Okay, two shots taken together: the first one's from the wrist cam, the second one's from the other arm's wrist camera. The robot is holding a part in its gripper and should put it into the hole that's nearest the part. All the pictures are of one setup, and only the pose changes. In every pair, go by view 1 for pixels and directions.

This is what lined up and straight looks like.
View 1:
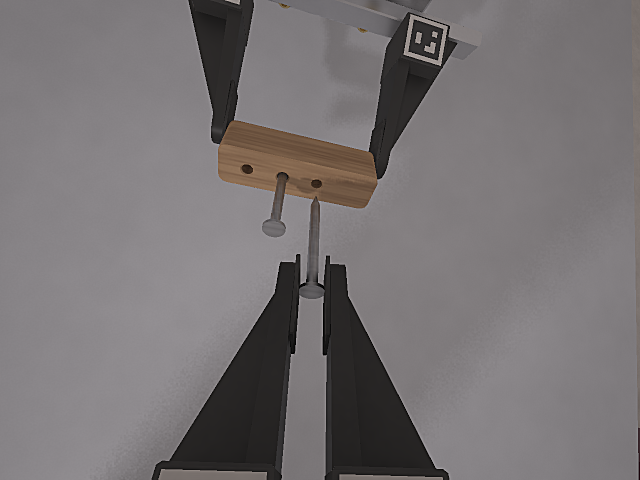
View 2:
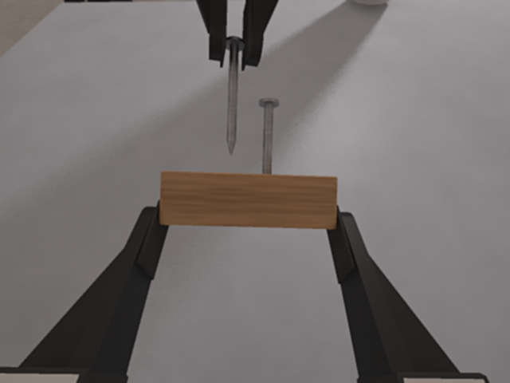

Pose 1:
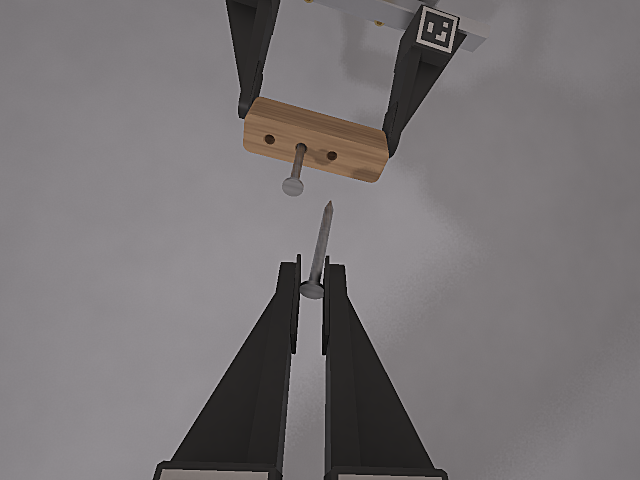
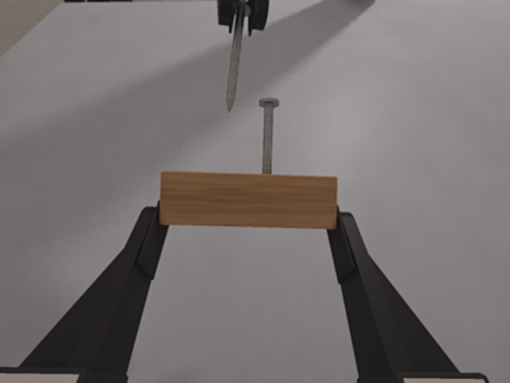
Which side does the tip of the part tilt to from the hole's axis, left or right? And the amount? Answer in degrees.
5° right
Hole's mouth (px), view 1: (332, 156)
